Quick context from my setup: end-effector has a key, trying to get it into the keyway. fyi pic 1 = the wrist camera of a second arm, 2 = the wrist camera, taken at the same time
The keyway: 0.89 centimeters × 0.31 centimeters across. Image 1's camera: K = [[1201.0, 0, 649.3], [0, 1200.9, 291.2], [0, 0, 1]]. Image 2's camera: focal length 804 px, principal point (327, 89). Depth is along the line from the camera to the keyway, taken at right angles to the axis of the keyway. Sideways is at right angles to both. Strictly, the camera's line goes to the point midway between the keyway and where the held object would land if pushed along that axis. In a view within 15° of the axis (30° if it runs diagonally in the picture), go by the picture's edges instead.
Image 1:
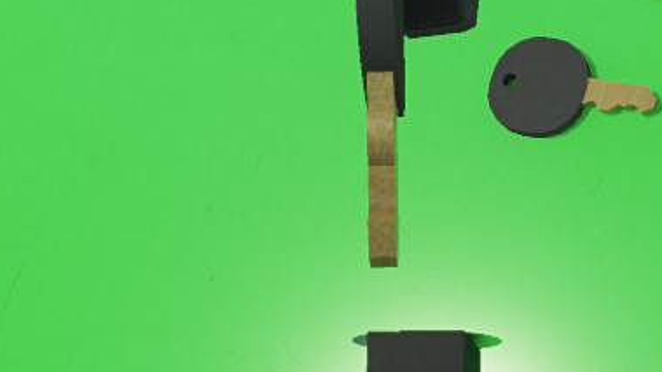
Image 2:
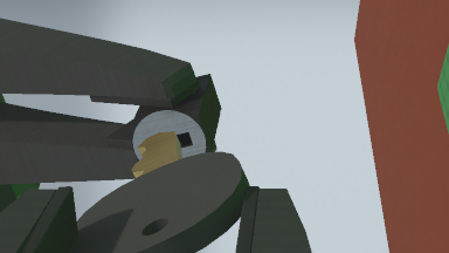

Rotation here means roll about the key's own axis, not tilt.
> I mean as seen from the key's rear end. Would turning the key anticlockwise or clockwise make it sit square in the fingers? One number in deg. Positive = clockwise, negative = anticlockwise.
22
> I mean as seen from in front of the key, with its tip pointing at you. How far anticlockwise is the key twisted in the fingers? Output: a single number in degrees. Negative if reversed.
-22
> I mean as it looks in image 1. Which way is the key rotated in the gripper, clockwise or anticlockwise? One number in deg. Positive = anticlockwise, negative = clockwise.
-22
